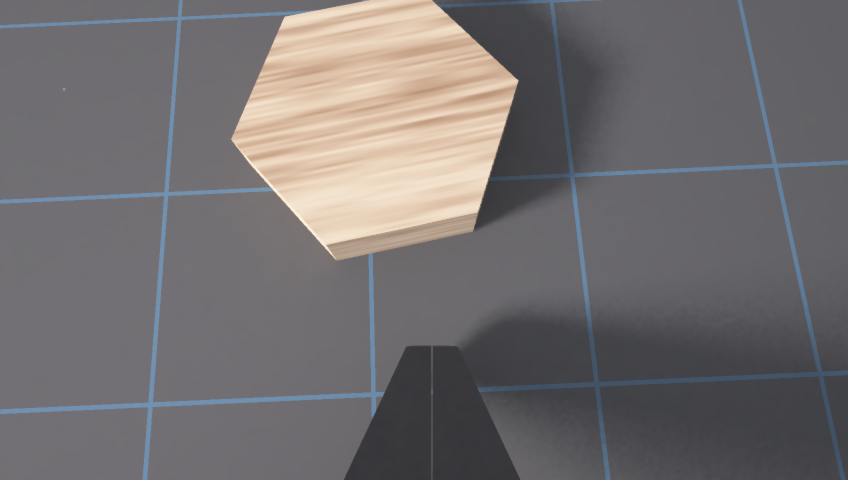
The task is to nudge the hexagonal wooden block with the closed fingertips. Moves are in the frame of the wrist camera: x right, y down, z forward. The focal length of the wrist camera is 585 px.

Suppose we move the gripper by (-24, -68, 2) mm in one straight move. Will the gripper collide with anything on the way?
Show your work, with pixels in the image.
Path of the gripper's tip: (432, 361) to (312, 24)
Height above the table: 6 mm to 23 mm
After 25 mm, a finger hits the hexagonal wooden block at (369, 234).
Answer: Yes

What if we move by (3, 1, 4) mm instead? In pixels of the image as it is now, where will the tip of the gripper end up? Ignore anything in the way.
(446, 362)

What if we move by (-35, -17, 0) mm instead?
(255, 278)
